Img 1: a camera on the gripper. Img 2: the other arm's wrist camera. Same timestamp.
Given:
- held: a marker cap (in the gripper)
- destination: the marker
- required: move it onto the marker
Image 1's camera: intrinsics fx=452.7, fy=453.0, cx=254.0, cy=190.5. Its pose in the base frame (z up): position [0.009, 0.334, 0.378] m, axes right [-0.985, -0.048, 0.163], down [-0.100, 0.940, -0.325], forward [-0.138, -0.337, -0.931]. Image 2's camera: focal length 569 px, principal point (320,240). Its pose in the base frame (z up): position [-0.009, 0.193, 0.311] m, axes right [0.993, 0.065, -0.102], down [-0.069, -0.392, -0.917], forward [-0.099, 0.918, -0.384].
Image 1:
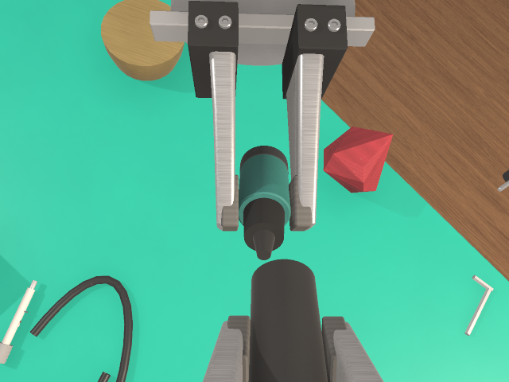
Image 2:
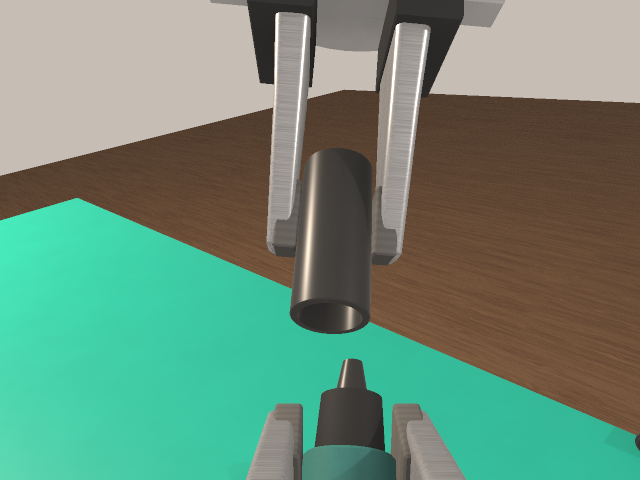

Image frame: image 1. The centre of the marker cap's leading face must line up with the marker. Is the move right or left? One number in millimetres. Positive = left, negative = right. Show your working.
Leading end at (283,281), marker at (263,255)
Gap along the axis ≈ 10.9 mm
Pushed straight on, it lands at (282,255)
Its miss has a component of 18.1 px right
Scale that way ≈ 3.05 px/mm
Offset = 18.1 / 3.05 = 5.9 mm
=> +5.9
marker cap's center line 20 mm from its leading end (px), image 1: (285,336)
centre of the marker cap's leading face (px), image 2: (329,317)
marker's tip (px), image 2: (352,362)
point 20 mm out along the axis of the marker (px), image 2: (355,286)
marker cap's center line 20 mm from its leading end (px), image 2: (333,248)
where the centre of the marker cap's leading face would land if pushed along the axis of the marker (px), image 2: (327,360)
